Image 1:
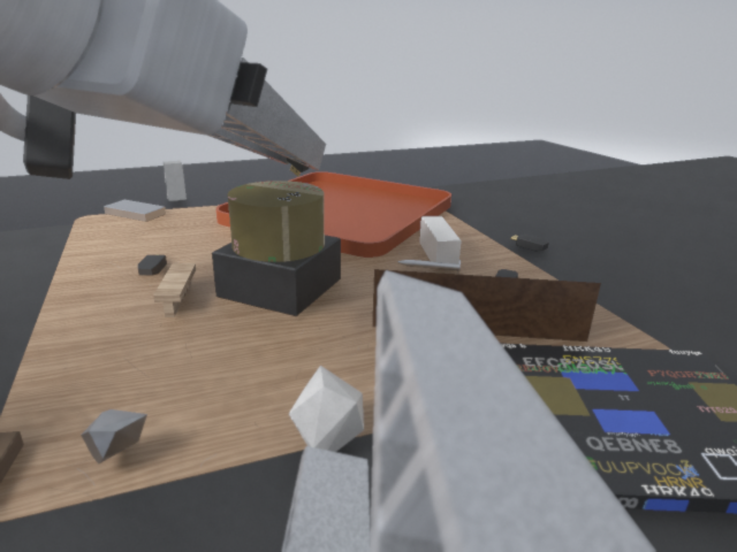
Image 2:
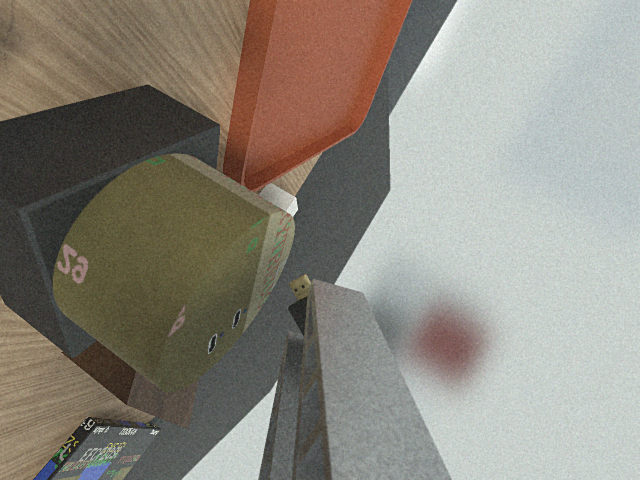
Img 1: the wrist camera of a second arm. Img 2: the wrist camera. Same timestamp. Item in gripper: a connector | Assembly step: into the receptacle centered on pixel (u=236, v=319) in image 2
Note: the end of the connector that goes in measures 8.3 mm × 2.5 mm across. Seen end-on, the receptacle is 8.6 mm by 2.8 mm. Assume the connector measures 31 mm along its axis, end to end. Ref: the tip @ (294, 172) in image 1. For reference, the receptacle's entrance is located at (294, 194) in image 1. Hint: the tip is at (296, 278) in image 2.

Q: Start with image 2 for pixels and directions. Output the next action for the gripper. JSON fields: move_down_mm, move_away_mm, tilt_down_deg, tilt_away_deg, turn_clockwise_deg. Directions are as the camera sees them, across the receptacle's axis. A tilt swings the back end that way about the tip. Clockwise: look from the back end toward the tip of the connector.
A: {"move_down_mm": 21.9, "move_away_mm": -2.5, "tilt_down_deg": -27, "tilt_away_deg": -16, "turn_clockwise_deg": -10}
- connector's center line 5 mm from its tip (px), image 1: (296, 167)
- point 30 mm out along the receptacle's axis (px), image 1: (292, 147)
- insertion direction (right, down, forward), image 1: [-0.03, 0.91, 0.42]
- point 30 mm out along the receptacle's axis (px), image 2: (313, 371)
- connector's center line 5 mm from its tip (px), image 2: (304, 291)
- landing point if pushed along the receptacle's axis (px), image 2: (275, 265)
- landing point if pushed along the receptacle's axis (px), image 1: (295, 185)
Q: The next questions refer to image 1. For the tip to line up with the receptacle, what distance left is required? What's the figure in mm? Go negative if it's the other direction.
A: 1
